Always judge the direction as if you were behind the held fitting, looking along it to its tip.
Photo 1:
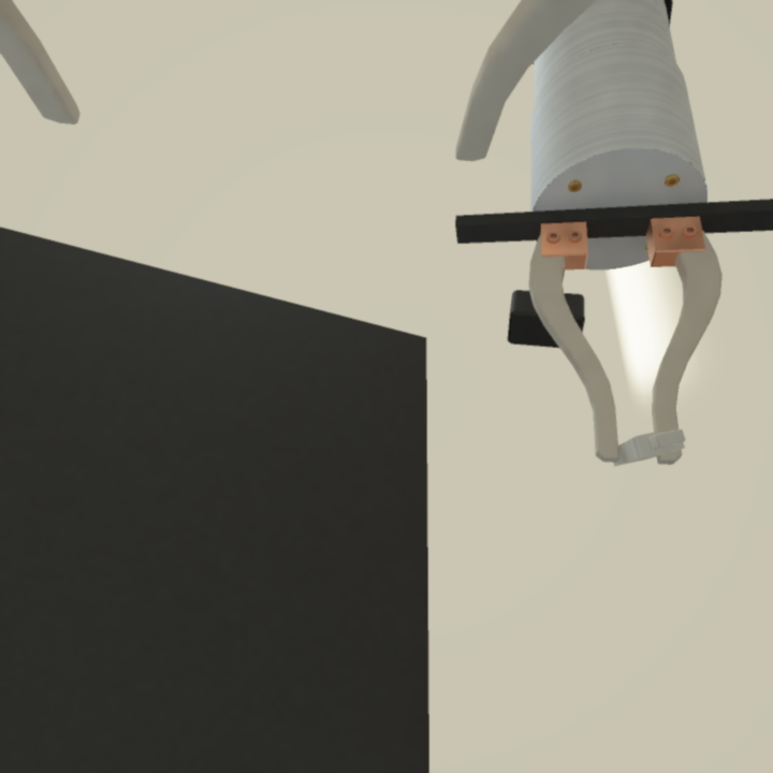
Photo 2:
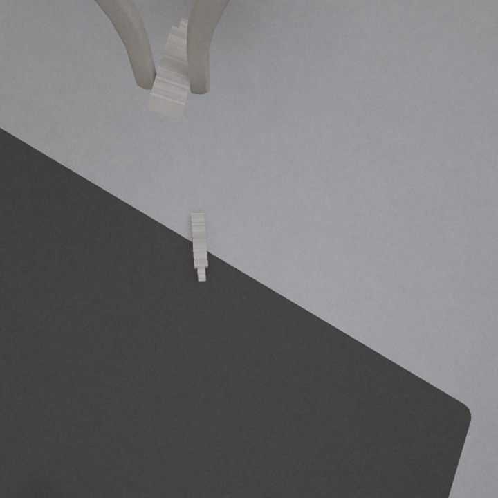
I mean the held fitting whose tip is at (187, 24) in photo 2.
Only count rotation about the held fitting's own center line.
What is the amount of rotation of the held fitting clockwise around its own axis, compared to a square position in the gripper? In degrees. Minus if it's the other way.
15
